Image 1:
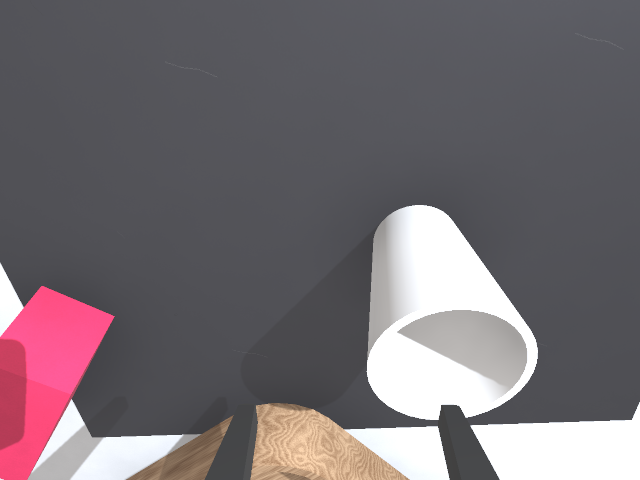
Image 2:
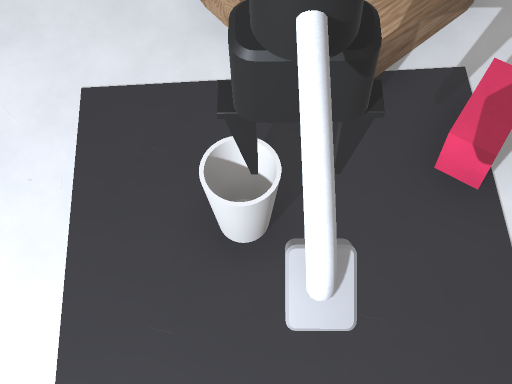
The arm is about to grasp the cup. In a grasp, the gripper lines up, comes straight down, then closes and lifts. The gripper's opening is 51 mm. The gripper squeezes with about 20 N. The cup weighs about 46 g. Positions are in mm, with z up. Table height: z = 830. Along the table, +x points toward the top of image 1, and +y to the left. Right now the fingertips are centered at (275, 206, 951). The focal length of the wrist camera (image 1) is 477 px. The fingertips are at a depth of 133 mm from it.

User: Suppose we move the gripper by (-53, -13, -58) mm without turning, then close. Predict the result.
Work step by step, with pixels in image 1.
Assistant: Open fingertips: (310, 379) and (426, 380)
Their height above the table: 63 mm
Way in: a finger hits the cup at (436, 415).
Answer: A finger hits the cup on the way in.

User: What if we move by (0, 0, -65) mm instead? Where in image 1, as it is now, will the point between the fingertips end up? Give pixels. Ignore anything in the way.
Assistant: (341, 273)

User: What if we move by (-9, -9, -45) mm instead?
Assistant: (368, 326)

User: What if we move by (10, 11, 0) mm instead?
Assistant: (307, 389)

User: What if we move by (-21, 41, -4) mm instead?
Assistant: (215, 443)

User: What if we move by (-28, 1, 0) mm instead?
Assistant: (341, 471)

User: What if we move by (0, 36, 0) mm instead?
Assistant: (219, 411)
